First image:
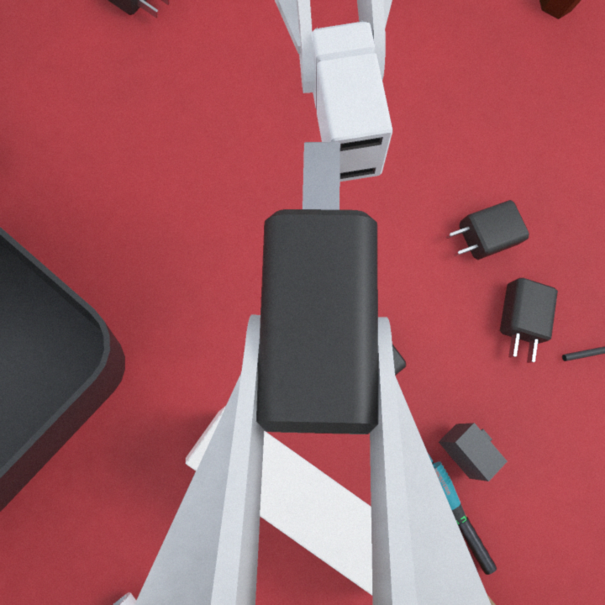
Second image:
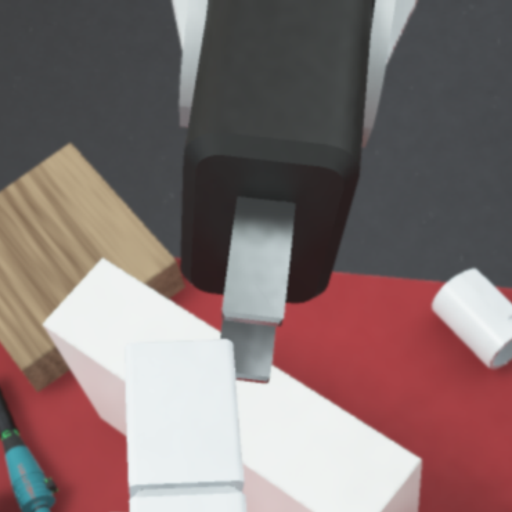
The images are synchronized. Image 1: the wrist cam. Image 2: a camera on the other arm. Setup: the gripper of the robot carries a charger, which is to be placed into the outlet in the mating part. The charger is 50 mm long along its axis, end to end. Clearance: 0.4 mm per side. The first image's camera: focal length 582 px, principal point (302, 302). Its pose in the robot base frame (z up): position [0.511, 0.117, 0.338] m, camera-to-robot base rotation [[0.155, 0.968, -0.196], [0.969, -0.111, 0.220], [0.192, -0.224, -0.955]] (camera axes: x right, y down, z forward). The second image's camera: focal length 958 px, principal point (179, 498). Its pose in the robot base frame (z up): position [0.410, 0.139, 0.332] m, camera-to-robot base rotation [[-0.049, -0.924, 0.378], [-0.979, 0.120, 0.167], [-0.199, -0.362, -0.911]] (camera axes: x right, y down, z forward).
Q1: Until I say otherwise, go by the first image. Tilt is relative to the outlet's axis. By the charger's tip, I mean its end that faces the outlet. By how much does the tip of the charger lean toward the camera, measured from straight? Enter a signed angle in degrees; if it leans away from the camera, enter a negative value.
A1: -2°

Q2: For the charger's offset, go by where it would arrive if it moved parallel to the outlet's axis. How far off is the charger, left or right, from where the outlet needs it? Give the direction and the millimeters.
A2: 6.9 mm left

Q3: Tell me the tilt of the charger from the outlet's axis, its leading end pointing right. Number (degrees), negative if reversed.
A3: 10

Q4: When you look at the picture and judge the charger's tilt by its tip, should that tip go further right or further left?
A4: The tip should go further left.

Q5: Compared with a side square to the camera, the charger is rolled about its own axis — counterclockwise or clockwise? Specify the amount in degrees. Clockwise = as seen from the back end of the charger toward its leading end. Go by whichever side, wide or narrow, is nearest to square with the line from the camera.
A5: 0°

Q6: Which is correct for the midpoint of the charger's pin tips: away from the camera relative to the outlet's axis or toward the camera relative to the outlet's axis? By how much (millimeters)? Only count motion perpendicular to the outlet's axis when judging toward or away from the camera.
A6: 5.5 mm toward

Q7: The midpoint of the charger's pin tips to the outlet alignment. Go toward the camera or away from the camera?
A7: Away
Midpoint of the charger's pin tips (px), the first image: (321, 159)
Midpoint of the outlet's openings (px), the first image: (358, 159)
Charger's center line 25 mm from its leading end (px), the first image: (319, 289)
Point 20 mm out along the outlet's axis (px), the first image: (377, 256)
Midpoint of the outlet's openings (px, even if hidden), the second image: (177, 383)
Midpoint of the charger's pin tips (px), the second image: (246, 352)
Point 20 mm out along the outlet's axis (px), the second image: (168, 235)
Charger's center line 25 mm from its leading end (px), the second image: (269, 167)
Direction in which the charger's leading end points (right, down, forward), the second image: [-0.13, 0.93, -0.35]
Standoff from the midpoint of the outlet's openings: 1.0 mm
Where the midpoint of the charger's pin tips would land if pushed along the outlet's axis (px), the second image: (247, 360)
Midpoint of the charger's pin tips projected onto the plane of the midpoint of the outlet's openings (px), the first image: (321, 154)

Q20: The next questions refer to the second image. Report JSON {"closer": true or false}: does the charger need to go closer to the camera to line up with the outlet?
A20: {"closer": false}
